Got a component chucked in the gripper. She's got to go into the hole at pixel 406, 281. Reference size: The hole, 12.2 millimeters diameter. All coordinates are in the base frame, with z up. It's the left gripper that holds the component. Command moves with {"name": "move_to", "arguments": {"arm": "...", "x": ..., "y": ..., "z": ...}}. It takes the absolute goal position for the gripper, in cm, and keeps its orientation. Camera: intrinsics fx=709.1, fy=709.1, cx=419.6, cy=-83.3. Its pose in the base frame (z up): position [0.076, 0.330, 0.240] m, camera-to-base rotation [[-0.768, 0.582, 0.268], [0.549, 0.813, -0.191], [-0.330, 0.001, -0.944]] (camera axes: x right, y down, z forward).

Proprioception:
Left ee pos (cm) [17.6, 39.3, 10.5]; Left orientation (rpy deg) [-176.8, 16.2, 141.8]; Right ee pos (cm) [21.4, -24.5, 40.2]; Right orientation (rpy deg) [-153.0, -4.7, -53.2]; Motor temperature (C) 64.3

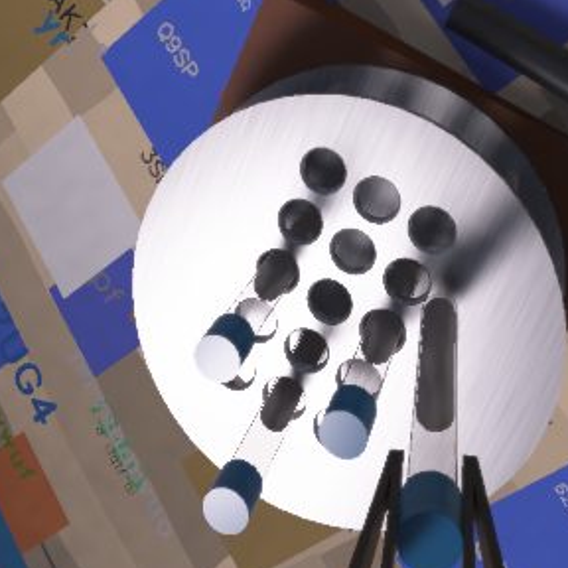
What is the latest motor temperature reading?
64.3 C
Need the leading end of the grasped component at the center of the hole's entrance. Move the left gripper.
{"name": "move_to", "arguments": {"arm": "left", "x": 18.2, "y": 38.4, "z": 10.2}}
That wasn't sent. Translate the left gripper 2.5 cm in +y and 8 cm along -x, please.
{"name": "move_to", "arguments": {"arm": "left", "x": 9.6, "y": 41.8, "z": 10.5}}
